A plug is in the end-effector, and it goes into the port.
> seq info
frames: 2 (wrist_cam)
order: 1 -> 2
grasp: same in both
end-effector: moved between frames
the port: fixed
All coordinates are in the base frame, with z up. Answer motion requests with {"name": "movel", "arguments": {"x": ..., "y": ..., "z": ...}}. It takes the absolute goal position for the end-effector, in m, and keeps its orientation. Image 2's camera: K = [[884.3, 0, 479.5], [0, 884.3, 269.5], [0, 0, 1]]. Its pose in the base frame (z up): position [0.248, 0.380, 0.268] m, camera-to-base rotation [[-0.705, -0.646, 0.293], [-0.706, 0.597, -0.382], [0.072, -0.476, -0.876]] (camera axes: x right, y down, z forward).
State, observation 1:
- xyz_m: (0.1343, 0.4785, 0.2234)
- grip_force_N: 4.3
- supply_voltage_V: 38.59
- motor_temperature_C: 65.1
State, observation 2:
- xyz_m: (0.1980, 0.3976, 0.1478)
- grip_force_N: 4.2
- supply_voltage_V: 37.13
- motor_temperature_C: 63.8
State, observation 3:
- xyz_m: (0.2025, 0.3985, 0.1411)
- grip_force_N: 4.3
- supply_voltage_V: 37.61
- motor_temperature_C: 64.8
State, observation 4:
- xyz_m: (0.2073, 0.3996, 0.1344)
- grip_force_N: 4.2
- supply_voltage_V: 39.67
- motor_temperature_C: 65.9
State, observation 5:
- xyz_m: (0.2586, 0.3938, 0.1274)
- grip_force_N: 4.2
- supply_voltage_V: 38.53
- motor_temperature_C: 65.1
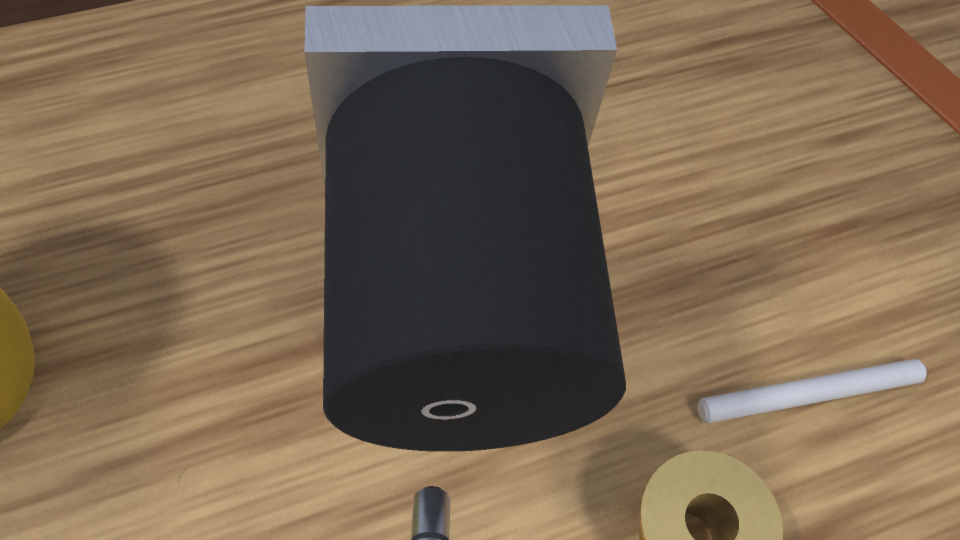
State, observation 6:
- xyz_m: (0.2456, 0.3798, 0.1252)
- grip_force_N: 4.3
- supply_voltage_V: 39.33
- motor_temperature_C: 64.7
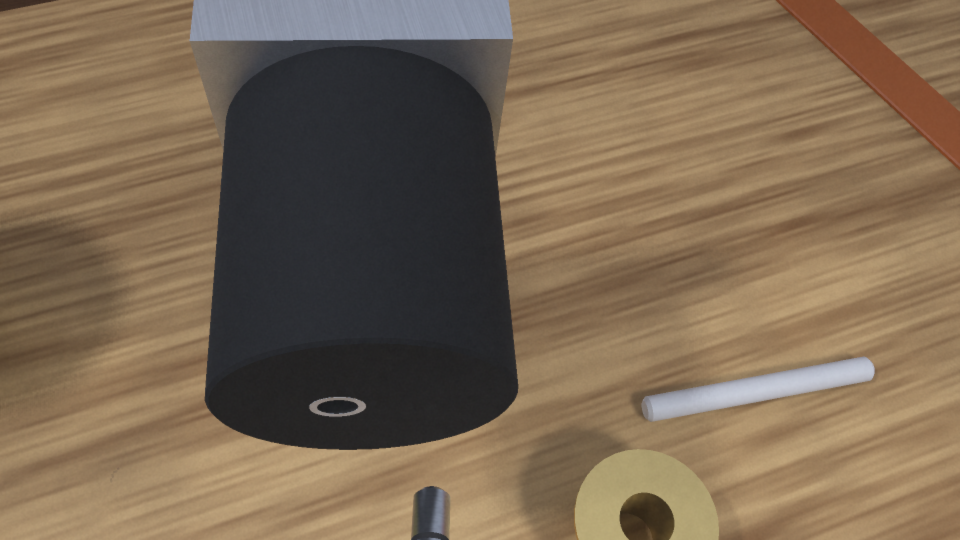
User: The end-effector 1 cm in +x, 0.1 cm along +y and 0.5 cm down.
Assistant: {"name": "movel", "arguments": {"x": 0.2556, "y": 0.3808, "z": 0.1202}}
